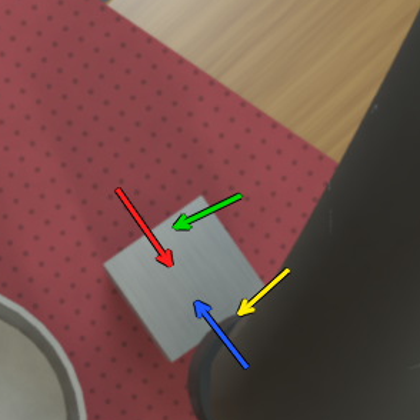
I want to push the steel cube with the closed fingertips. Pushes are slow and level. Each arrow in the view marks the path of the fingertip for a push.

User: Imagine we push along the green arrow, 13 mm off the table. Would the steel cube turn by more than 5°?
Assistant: Yes
